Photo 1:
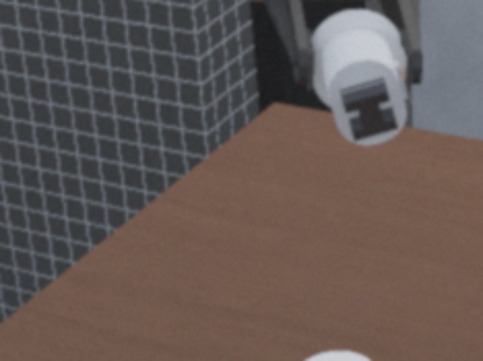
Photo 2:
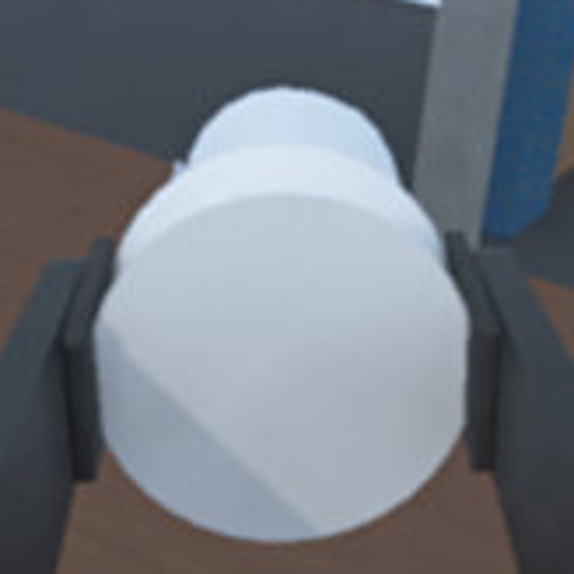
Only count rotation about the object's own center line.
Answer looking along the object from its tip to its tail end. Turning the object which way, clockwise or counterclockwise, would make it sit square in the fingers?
Clockwise

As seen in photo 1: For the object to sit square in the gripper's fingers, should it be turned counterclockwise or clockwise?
Clockwise
